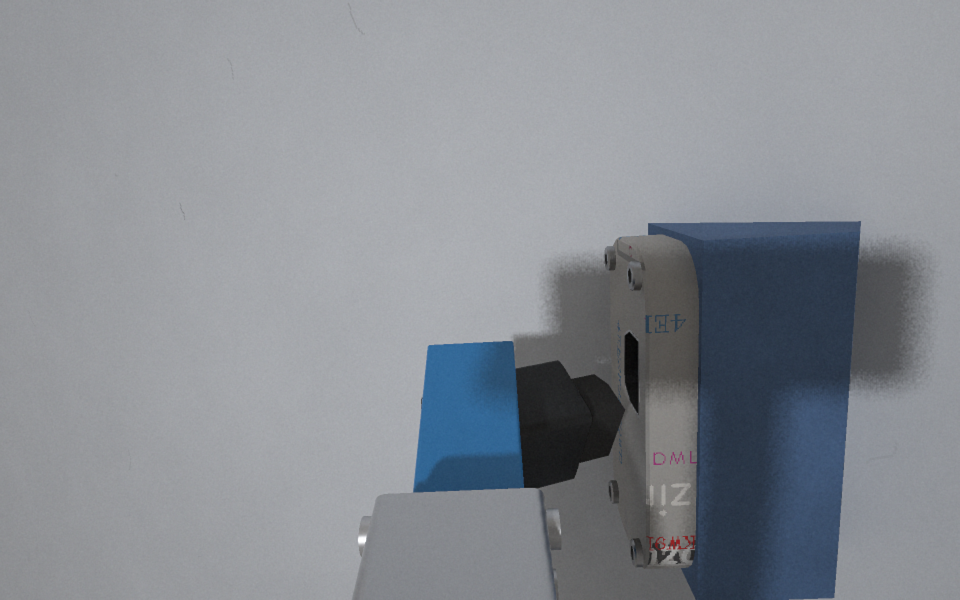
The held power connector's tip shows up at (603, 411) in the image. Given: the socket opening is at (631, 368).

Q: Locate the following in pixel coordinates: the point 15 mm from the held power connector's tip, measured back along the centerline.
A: (539, 425)

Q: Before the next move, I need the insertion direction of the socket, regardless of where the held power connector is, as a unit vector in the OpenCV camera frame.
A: [1.00, -0.05, -0.04]

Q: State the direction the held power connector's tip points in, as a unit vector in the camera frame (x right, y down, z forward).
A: [0.94, -0.15, 0.30]

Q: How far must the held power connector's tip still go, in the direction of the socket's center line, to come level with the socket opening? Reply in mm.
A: 6.0 mm

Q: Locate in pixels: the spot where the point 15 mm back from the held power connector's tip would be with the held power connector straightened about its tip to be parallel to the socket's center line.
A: (533, 414)

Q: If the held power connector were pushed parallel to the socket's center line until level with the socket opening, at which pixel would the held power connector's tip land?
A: (631, 409)

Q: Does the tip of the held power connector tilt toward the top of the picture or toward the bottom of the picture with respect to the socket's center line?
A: up

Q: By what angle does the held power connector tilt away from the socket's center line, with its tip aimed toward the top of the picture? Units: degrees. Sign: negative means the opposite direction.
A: +8

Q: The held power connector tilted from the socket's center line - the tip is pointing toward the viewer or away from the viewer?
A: away

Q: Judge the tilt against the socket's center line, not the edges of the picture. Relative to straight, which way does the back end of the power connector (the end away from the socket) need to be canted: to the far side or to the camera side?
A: Far side

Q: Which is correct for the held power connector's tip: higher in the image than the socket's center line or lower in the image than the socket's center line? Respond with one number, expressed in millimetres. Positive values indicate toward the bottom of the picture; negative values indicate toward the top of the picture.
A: +8.6

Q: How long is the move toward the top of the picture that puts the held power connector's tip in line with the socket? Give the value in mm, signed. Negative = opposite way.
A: +8.6

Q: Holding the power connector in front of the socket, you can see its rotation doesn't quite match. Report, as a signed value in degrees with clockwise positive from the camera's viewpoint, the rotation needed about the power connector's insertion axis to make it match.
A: -29 degrees

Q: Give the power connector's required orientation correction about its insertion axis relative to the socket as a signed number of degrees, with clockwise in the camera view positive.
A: -29°

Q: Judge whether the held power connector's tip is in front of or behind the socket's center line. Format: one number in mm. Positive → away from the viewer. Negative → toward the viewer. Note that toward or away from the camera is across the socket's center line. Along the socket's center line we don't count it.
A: +3.2
